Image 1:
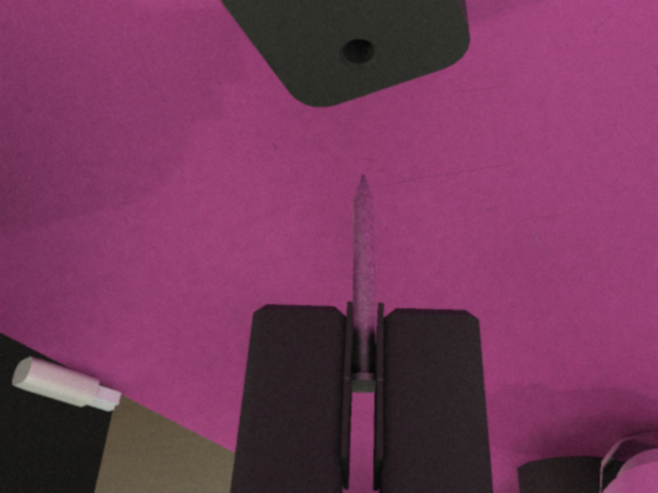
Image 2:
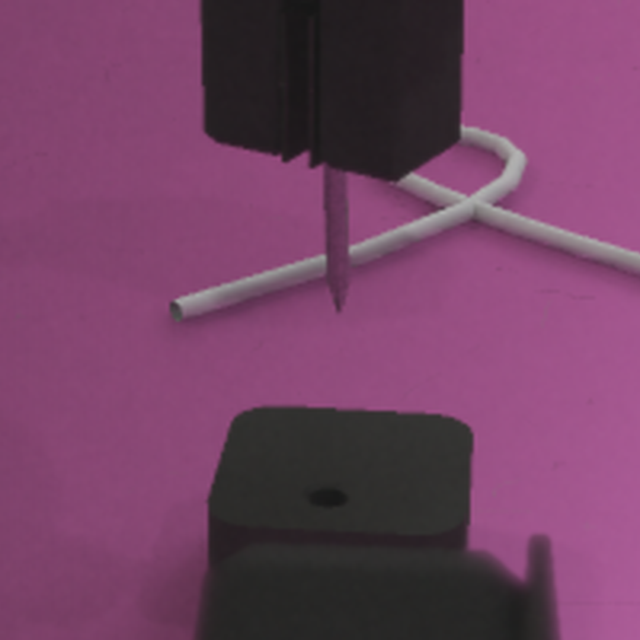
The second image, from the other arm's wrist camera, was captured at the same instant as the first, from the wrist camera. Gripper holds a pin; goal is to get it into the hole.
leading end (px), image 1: [363, 175]
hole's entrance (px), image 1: [358, 54]
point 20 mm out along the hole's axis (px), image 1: [357, 131]
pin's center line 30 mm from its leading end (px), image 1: [363, 349]
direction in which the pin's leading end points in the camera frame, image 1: [0.02, -0.89, 0.45]
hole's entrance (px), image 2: [328, 494]
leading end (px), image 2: [339, 312]
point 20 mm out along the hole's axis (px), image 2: [329, 374]
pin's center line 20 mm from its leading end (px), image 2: [335, 188]
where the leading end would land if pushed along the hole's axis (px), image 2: [336, 495]
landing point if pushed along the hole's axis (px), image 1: [365, 52]

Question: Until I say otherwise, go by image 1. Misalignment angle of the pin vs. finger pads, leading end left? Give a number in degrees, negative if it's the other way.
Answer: +1.5

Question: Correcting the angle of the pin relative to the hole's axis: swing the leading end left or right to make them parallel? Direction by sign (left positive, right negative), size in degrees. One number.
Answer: -0.8

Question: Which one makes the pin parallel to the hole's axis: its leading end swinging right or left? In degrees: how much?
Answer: right, 0.8 deg

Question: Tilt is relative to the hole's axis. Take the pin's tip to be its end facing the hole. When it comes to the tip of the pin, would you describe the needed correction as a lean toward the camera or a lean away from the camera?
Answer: Away

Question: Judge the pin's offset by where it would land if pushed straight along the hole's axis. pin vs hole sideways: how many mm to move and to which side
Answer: 1.2 mm, left
